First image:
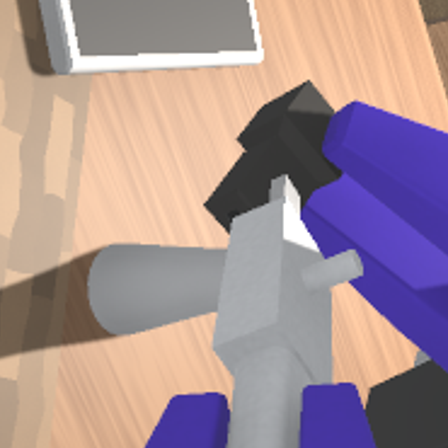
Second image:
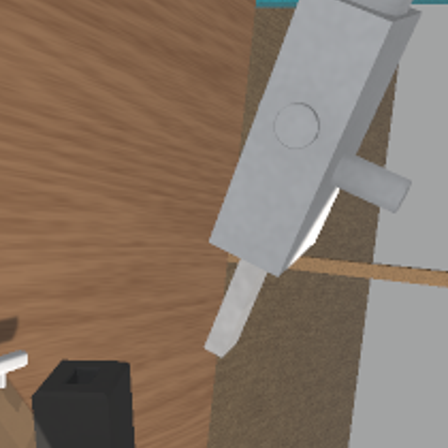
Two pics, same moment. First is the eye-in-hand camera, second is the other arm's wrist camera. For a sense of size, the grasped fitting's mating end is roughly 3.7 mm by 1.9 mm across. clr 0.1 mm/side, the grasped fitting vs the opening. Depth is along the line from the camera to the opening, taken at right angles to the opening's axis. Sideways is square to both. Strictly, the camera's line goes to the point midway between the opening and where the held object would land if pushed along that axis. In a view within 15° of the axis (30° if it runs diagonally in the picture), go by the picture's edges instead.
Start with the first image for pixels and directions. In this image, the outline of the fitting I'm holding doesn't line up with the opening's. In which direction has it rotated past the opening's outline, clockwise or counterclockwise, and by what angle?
Clockwise, 13.6°.
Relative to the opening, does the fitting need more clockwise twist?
No.
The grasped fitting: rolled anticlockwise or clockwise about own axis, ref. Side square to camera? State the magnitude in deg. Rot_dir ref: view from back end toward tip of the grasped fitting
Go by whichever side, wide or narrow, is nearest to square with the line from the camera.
Unclear from this view: somewhere between 9.0° anticlockwise and 40.0° anticlockwise. I'd look again from closer, or from another side.
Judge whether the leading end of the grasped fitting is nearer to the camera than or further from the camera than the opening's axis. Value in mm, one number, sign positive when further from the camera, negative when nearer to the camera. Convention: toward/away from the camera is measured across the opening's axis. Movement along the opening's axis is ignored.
-12.6
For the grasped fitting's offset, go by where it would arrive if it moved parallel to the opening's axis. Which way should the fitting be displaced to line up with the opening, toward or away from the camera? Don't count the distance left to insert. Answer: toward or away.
away
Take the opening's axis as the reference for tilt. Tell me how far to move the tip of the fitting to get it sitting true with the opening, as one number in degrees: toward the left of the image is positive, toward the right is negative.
-15.8°
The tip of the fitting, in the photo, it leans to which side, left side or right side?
left
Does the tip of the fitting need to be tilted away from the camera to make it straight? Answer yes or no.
no
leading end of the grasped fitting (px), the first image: (286, 188)
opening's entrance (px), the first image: (241, 224)
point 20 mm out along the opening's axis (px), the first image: (162, 335)
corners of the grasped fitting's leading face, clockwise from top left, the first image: (271, 179), (285, 173), (300, 197), (286, 203)
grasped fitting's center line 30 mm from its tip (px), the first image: (274, 365)
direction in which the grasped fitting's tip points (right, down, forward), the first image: [0.00, -0.55, 0.83]
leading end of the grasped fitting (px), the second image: (220, 346)
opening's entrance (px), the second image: (82, 375)
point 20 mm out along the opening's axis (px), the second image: (64, 156)
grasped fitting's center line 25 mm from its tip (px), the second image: (330, 84)
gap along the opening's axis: 2.2 mm
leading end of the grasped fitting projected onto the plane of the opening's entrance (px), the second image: (220, 368)
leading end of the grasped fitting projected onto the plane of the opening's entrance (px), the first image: (293, 177)
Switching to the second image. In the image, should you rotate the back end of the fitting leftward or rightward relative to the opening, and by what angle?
Leftward, 20.2°
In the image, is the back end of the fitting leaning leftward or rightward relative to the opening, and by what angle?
Rightward, 20.2°
